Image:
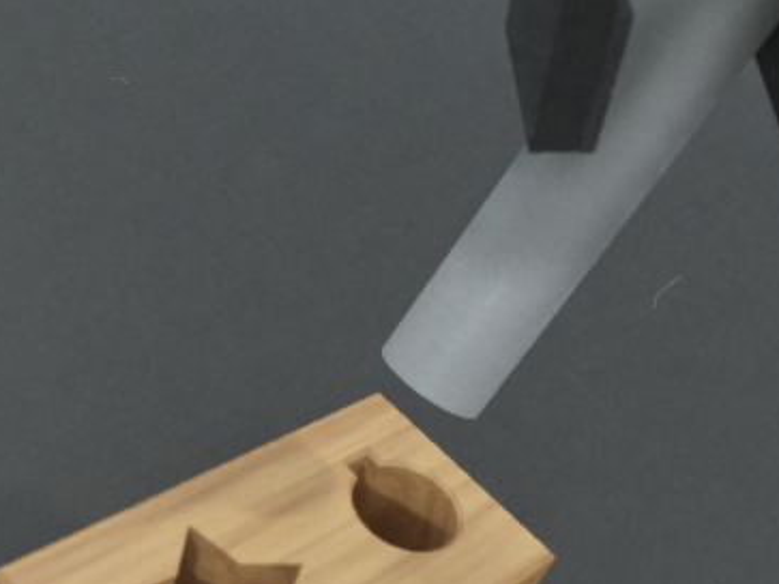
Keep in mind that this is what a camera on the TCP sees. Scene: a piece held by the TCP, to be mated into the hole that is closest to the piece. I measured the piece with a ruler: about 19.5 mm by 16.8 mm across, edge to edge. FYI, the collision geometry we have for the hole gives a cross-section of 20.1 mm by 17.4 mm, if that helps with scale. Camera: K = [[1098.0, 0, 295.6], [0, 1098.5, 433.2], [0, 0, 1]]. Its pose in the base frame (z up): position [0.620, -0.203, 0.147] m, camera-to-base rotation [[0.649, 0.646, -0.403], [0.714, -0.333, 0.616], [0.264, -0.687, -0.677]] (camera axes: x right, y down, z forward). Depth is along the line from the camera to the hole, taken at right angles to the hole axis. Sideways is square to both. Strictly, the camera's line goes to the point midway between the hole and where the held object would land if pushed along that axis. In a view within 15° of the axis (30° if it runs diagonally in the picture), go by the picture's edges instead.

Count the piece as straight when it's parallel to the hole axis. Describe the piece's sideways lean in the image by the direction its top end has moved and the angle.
Right, 9.8°
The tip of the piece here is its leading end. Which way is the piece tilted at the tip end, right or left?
Left
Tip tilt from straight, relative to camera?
22.3° toward the camera.
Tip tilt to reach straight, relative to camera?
22.3° away from the camera.
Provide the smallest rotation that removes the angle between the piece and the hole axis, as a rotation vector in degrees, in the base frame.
[24, 0, 0]
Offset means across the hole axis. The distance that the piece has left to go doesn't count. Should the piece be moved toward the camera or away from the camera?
toward the camera
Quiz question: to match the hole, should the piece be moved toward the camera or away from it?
Toward it
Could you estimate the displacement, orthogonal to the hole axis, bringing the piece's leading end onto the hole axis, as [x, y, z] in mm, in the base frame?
[5.6, -0.2, 0.0]
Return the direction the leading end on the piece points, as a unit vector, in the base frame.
[0.00, -0.41, -0.91]
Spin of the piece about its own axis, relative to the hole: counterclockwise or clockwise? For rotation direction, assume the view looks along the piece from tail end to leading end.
Clockwise
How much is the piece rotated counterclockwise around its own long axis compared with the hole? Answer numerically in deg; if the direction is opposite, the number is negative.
-38.7
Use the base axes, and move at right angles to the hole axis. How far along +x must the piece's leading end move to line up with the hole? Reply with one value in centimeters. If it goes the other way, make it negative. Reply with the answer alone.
0.56
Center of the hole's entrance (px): (406,504)
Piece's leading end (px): (429,381)
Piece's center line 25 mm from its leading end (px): (535,237)
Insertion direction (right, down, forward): [-0.26, 0.69, 0.68]
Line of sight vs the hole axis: 46.4°
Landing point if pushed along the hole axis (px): (382,480)
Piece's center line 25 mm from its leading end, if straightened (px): (497,241)
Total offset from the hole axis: 0.56 cm
